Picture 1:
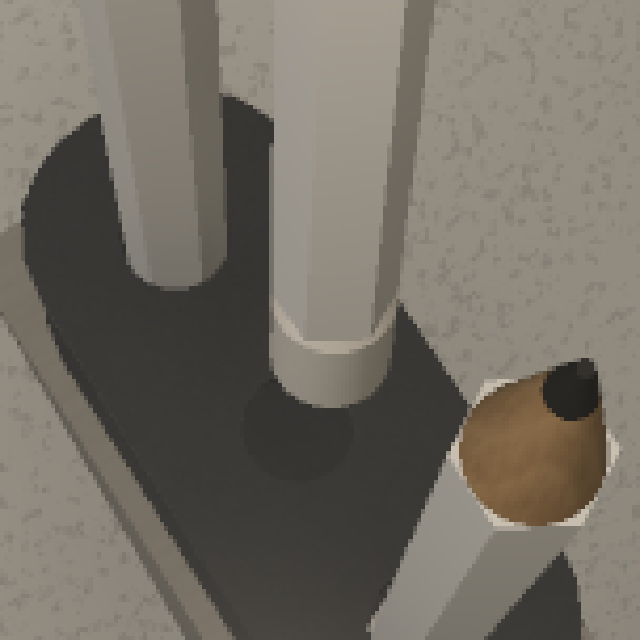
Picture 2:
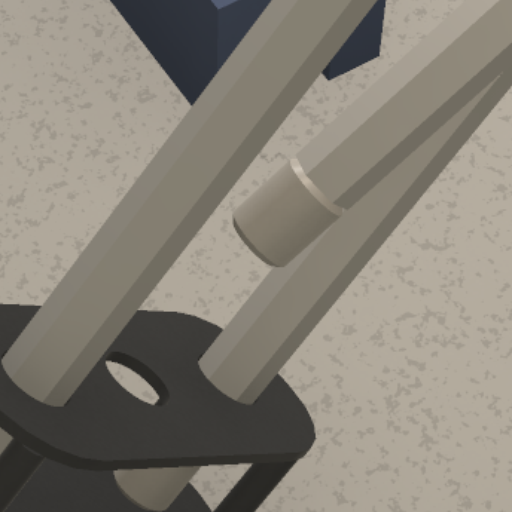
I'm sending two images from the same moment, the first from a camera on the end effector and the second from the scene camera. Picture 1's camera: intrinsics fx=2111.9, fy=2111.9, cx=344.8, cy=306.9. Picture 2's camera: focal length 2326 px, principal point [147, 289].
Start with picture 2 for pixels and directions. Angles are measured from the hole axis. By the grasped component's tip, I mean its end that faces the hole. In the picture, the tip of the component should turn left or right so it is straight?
right

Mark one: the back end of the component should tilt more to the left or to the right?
left
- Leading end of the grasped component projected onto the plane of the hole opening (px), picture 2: [140, 387]
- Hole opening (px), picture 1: [298, 426]
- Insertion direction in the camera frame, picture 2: [-0.57, 0.73, 0.37]

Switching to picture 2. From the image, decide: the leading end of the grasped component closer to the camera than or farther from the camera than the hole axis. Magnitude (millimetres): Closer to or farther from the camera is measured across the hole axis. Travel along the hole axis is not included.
Closer, 1.9 mm

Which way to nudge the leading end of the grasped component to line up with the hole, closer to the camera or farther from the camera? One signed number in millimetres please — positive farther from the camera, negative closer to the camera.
1.9
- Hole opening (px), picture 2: [137, 378]
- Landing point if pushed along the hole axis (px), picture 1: [320, 427]
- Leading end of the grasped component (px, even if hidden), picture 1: [330, 358]
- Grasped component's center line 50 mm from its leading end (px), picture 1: [353, 30]

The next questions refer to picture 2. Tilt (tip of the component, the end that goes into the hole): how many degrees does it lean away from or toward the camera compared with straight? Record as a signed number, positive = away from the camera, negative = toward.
-6°

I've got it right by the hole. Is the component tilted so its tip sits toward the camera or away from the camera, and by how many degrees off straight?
Tip toward the camera, 6°
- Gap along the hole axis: 27.7 mm
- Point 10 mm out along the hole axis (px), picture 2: [177, 327]
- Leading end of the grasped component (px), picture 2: [254, 243]
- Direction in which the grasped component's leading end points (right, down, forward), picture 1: [-0.04, 0.45, 0.89]
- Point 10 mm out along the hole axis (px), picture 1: [300, 404]
